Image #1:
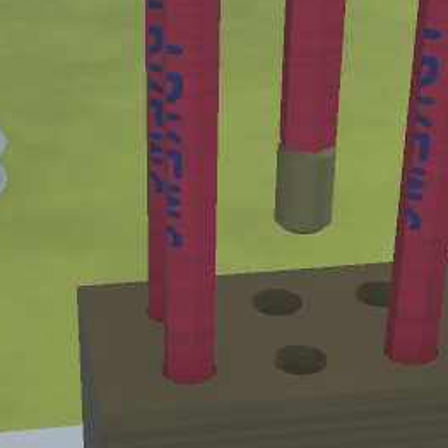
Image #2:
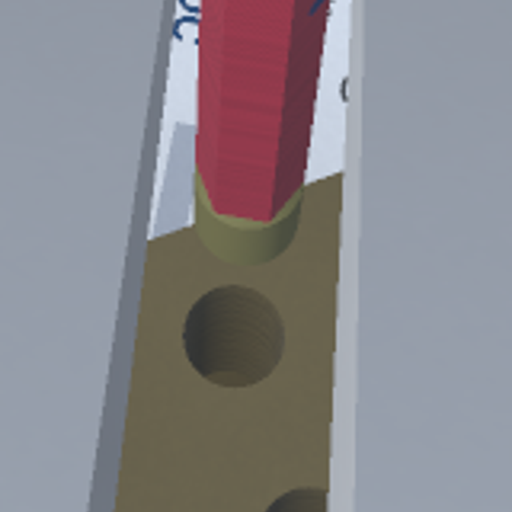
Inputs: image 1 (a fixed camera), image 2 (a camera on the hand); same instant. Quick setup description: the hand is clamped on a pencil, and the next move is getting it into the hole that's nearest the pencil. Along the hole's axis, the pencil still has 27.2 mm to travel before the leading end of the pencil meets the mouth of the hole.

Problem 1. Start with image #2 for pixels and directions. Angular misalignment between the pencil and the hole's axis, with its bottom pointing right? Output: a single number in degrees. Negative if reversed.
0

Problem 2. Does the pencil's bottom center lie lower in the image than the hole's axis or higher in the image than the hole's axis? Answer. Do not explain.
Higher

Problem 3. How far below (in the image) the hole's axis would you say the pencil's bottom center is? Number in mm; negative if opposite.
-3.7

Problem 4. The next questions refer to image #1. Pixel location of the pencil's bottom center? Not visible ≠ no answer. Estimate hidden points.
[302, 223]

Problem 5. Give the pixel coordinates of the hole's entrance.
[300, 359]

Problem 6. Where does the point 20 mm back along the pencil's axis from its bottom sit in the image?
[309, 101]

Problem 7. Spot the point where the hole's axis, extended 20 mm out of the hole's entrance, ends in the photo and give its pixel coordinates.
[306, 253]

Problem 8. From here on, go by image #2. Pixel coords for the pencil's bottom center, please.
[246, 216]

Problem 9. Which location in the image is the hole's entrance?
[234, 336]

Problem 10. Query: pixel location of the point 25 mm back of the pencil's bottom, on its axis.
[253, 130]

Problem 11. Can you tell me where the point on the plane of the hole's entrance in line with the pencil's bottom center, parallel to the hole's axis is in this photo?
[239, 294]

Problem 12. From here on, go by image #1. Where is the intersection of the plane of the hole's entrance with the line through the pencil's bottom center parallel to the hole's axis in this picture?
[294, 371]
